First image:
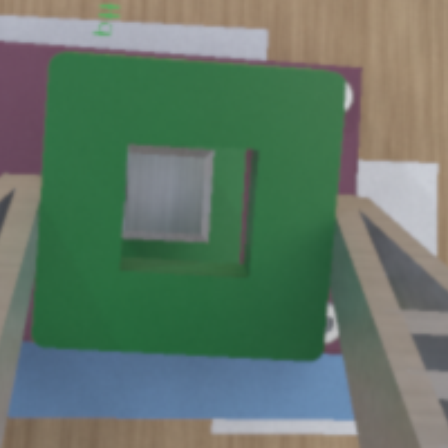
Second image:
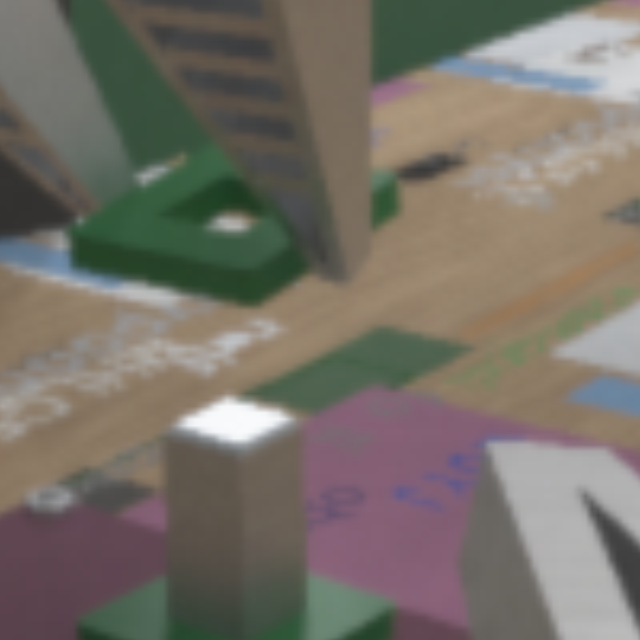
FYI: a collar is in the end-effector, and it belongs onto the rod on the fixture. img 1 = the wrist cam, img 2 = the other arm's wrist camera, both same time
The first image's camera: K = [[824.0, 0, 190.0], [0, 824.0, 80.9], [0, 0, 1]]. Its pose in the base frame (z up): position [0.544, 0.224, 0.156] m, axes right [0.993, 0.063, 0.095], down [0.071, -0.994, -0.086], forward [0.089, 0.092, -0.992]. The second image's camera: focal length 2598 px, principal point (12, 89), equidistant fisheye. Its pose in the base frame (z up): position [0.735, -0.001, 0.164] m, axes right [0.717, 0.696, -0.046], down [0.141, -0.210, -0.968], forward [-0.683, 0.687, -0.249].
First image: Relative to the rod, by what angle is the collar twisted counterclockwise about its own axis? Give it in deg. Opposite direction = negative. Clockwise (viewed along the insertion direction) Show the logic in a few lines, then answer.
Across its leading end, its midline runs from (46, 191) to (324, 208)
Matched to the rod, that would run from (46, 191) to (324, 208)
So it's rolled about 0°
So: 0
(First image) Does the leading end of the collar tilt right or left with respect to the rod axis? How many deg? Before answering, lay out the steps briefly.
Leading end at (186, 199)
10 mm back along its center line: (192, 222)
If it were straight, that would be at (196, 206)
The difference has a component of 4.6 px left
At about 11.09 px/mm, that's 4.6 / 11.09 = 0.4 mm
Its tail end leans asin(0.4 / 10) = 2° that way, so its leading end points right
So: Right, 2°
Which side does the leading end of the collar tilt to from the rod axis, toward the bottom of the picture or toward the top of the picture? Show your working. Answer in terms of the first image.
Leading end at (186, 199)
10 mm back along its center line: (192, 222)
If it were straight, that would be at (196, 206)
The difference has a component of 16.4 px toward the bottom of the picture
At about 11.26 px/mm, that's 16.4 / 11.26 = 1.5 mm
Its tail end leans asin(1.5 / 10) = 9° that way, so its leading end points toward the top of the picture
So: Up
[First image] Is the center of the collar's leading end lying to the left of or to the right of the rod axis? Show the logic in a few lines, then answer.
Leading end at (186, 199), rod at (165, 193)
Gap along the axis ≈ 22.5 mm
Pushed straight on, it lands at (171, 190)
Its miss has a component of 5.2 px right
Scale that way ≈ 7.75 px/mm
Offset = 5.2 / 7.75 = 0.7 mm
So: Right
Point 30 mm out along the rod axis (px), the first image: (186, 209)
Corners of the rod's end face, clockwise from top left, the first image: (130, 153), (205, 158), (201, 234), (125, 230)
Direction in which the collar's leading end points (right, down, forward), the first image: [-0.05, -0.06, 1.00]
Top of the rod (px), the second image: (233, 420)
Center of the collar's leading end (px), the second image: (237, 240)
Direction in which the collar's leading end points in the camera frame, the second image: [0.17, 0.93, 0.33]
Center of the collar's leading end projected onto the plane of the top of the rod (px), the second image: (240, 420)
